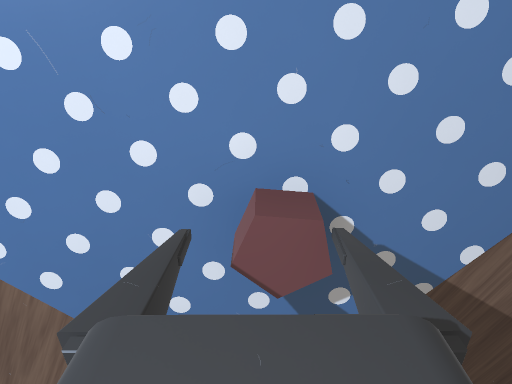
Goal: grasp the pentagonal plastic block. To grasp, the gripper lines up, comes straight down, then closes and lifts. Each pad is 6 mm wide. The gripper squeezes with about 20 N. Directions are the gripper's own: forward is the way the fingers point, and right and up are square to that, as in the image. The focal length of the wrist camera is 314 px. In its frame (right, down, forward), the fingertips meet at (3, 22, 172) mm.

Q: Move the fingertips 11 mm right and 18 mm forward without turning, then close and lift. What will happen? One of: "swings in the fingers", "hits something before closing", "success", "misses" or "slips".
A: success

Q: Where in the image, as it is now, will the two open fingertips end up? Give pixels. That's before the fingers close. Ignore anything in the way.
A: (214, 217) and (343, 216)

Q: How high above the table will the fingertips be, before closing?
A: 12 mm
